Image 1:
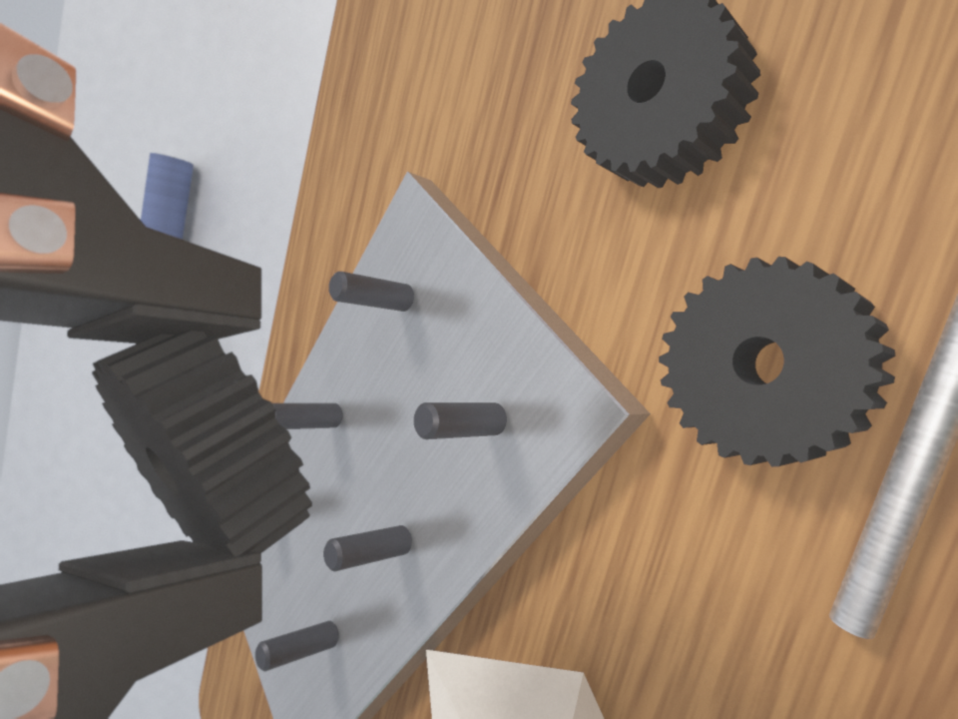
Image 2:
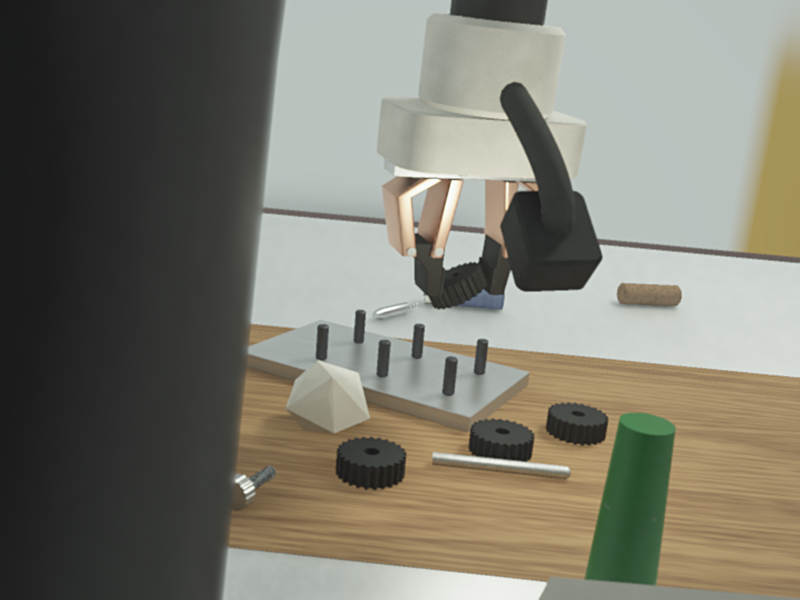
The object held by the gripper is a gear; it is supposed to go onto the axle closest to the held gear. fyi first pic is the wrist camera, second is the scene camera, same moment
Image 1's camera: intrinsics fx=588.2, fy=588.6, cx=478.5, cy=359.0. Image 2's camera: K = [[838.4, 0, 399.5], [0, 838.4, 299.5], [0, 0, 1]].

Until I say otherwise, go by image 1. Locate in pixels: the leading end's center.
(239, 427)

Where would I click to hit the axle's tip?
(423, 421)

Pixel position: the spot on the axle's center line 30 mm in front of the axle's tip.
(279, 425)

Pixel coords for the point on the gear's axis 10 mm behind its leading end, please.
(171, 466)

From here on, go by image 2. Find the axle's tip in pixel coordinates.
(451, 357)

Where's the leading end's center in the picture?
(460, 294)

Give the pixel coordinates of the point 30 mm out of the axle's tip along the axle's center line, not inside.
(457, 306)

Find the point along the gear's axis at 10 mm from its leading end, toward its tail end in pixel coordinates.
(452, 278)

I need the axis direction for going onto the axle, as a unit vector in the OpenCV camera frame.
[-0.08, 0.96, 0.26]

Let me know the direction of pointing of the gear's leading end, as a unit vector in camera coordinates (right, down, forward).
[0.42, 0.86, 0.29]

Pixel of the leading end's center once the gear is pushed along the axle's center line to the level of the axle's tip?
(453, 359)

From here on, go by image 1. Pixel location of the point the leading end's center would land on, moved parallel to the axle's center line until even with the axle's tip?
(433, 421)

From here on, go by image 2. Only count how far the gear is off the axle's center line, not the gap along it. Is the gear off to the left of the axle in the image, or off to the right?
It's off to the right.

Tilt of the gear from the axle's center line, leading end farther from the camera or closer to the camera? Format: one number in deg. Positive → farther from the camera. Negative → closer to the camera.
+6.7

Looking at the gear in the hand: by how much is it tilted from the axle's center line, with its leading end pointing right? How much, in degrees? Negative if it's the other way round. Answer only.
+29.3

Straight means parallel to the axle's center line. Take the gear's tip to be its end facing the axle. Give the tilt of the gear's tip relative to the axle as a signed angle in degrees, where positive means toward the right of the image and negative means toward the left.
+29.3°

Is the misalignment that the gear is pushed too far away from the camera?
No

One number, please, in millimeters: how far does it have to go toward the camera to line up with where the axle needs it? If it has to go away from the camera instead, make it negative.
-2.8 mm

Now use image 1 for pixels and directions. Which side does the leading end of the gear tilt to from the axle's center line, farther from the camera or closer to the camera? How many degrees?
Closer, 6.7°

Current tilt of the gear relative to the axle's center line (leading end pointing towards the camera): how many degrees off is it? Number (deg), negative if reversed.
+6.7

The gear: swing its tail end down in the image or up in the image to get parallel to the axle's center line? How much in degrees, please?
Up, 29.3°

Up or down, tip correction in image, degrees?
Down 29.3°
